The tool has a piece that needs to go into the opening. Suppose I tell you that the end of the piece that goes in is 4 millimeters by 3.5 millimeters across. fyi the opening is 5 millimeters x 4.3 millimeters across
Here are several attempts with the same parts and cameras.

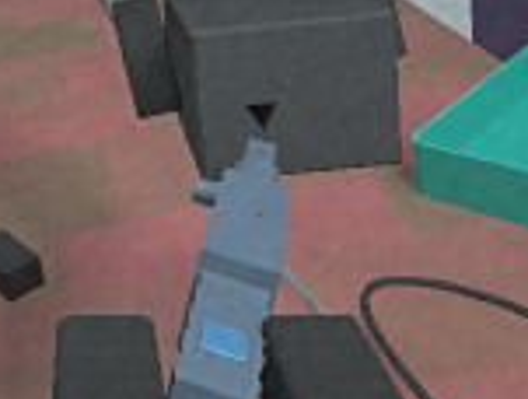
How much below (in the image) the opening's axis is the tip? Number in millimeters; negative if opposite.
3
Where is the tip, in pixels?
(260, 148)
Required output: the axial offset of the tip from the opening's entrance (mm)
7

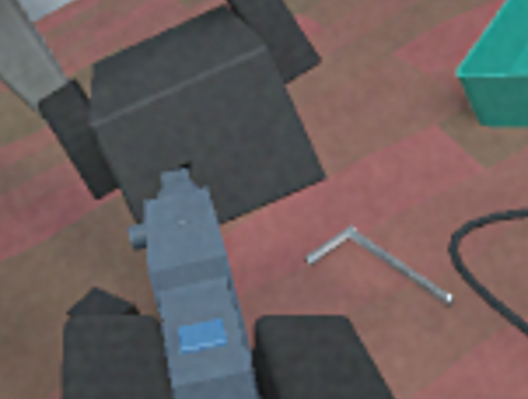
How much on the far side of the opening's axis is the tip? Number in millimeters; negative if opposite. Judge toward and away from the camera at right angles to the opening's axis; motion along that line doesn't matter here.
-3
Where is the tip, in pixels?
(175, 177)
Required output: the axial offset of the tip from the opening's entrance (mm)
10

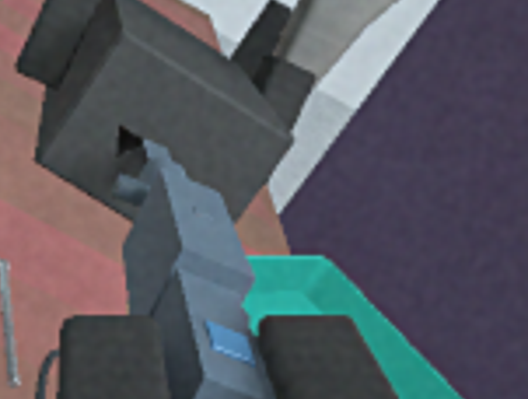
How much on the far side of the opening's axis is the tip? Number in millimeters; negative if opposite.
2
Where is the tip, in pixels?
(152, 149)
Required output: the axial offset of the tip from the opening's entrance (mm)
0
